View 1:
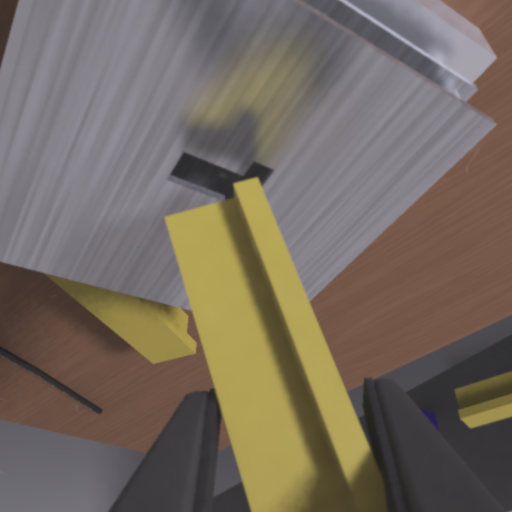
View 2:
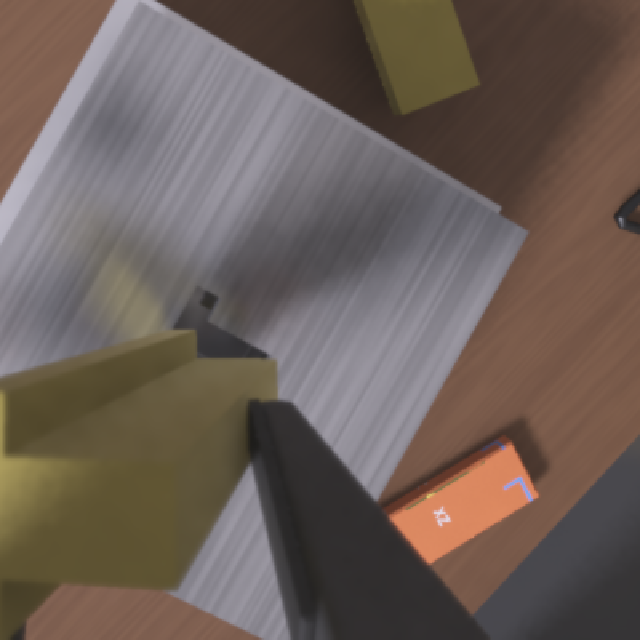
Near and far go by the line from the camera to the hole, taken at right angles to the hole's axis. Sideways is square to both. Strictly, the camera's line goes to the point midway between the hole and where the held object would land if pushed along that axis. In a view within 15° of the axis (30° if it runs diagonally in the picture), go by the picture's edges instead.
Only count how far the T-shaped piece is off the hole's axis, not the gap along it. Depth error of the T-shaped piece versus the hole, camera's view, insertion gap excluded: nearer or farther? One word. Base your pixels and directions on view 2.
farther
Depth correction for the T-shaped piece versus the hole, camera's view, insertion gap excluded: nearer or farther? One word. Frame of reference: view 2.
nearer
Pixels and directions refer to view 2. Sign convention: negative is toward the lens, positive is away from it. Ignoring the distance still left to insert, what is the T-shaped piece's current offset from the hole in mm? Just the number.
2
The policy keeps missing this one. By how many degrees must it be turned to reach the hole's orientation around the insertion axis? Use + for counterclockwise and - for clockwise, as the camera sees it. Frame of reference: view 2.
-31.4°
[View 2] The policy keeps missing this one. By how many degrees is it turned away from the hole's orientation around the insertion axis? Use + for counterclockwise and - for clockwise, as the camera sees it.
31.4°
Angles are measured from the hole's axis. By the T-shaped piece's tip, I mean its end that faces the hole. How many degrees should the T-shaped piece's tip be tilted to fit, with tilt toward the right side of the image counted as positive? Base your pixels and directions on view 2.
-12.2°
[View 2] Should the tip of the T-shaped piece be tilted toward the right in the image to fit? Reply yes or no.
no
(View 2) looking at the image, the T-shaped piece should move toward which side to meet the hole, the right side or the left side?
the right side
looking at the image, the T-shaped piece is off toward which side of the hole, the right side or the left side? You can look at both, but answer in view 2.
the left side
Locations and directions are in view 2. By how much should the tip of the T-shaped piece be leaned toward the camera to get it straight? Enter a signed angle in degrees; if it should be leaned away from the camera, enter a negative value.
17.7°
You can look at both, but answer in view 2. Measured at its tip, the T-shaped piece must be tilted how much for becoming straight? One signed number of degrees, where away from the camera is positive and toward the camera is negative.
-17.7°
